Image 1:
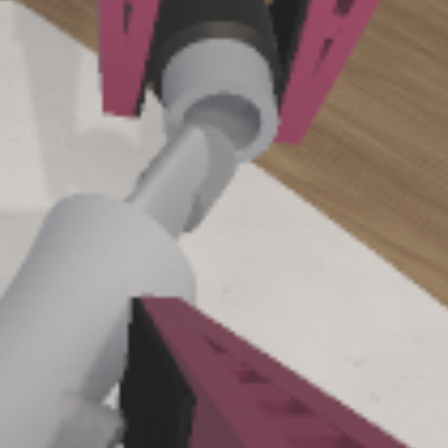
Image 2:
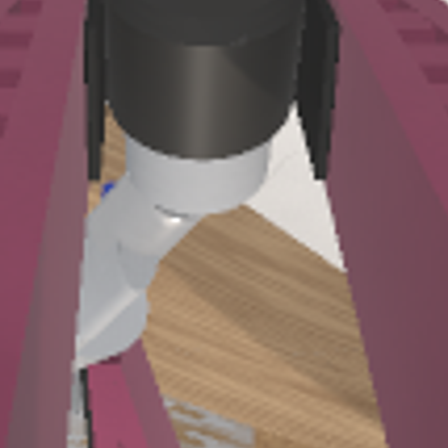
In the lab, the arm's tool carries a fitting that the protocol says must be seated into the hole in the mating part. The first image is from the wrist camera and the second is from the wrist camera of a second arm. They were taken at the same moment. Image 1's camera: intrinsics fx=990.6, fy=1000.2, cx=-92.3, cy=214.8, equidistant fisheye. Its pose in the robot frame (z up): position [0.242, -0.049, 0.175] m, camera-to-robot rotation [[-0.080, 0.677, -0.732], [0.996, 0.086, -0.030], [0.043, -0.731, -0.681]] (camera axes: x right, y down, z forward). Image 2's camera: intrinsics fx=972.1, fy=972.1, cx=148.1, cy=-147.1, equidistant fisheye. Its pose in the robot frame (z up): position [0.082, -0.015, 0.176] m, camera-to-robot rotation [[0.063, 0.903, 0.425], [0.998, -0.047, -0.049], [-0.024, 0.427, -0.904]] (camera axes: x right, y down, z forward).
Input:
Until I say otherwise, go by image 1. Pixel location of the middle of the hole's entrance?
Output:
(221, 125)
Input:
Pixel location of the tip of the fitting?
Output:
(205, 152)
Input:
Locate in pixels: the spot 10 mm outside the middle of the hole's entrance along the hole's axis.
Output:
(228, 186)
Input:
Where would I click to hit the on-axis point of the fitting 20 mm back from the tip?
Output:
(125, 257)
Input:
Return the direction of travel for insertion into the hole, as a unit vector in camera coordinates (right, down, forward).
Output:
[0.15, -0.73, 0.66]
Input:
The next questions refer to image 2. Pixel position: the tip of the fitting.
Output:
(172, 186)
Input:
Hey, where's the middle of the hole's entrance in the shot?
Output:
(196, 159)
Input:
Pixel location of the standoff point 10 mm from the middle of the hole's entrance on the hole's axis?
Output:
(193, 221)
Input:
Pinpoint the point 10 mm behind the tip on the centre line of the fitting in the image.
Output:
(126, 237)
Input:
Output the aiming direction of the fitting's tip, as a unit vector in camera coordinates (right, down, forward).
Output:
[0.48, -0.75, -0.45]
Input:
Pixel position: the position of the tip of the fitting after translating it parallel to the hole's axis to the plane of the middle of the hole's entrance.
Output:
(173, 156)
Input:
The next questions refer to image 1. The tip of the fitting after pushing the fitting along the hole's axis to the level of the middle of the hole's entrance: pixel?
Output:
(203, 125)
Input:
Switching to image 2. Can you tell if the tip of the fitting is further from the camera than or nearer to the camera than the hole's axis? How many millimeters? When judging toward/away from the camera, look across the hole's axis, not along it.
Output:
0.3 mm further
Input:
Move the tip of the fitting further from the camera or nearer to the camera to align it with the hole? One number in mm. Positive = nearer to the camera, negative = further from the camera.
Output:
0.3
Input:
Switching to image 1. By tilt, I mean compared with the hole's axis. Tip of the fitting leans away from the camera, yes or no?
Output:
Yes
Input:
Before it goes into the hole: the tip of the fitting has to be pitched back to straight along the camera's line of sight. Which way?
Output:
Toward the lens
